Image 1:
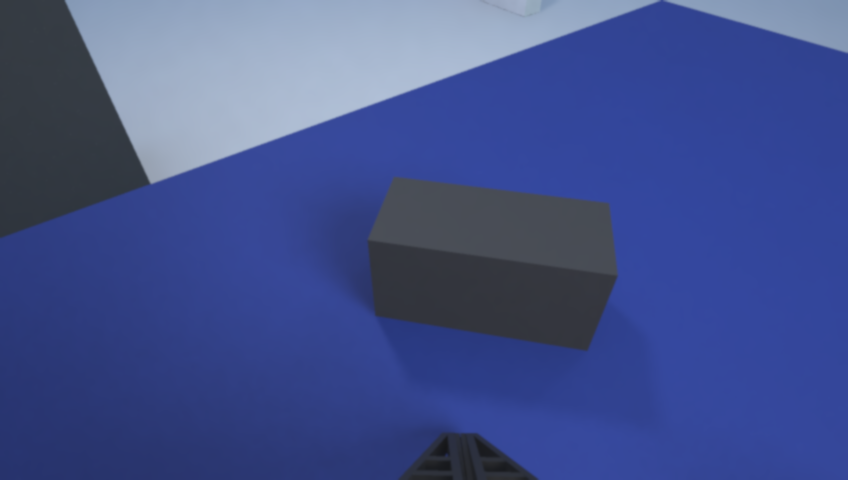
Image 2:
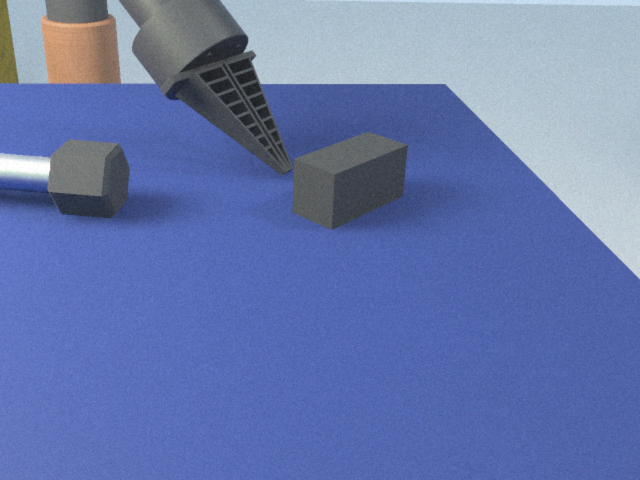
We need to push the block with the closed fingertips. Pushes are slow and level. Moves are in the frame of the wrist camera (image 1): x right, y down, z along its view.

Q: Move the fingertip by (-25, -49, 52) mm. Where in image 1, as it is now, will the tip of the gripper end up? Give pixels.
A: (389, 268)

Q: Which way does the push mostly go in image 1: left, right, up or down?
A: up

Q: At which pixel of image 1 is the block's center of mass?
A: (488, 261)

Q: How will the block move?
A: It slides, and turns clockwise by about 25° (seen from above).
